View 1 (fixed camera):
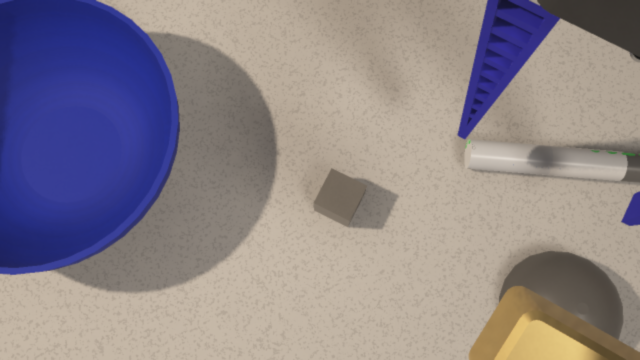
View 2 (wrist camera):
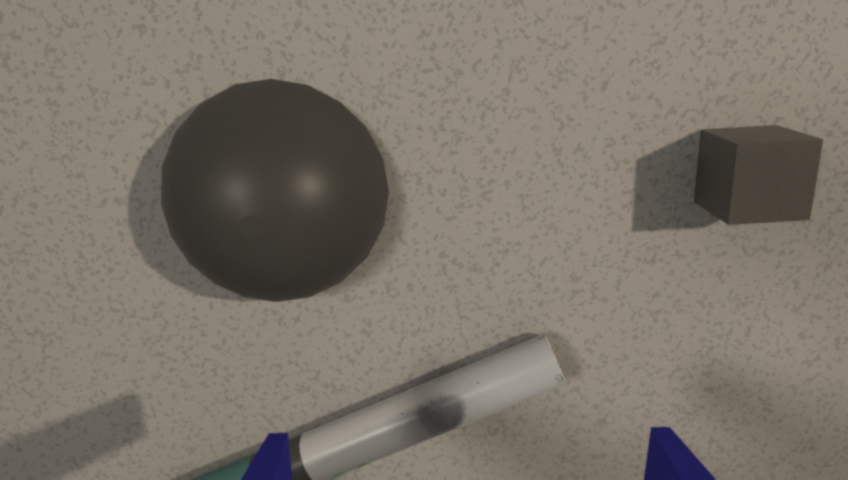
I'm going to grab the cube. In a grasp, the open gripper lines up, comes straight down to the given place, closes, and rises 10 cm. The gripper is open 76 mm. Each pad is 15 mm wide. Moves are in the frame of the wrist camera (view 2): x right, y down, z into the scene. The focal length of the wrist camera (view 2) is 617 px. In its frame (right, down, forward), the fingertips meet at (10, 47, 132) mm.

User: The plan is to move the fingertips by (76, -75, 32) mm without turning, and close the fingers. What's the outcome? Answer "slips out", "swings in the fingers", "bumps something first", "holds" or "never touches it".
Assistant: holds

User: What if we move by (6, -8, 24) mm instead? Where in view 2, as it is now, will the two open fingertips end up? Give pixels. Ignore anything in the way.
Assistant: (335, 392) and (635, 388)

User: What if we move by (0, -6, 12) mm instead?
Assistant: (300, 417) and (626, 412)
